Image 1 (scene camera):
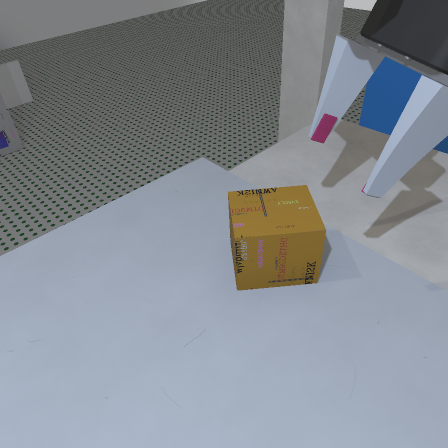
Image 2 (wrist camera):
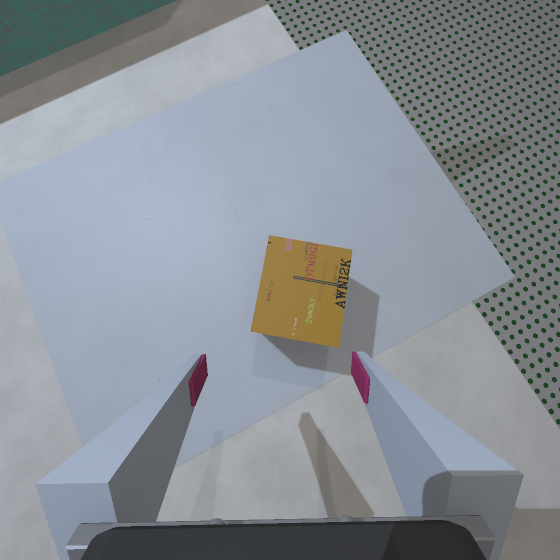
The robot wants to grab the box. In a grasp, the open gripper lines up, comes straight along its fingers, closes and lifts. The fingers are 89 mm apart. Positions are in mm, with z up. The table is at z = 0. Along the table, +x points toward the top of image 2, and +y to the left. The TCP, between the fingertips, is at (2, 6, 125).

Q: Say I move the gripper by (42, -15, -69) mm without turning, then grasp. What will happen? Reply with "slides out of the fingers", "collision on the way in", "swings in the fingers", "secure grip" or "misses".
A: secure grip

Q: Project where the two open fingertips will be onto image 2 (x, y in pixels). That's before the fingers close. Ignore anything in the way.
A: (246, 304) and (345, 303)

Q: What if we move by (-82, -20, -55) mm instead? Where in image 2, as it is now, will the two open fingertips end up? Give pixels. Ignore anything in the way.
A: (247, 465) and (362, 463)

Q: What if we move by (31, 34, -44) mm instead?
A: (181, 316) and (292, 314)

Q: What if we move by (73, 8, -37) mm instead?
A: (214, 263) and (325, 261)

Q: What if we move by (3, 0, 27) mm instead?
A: (193, 365) and (364, 362)
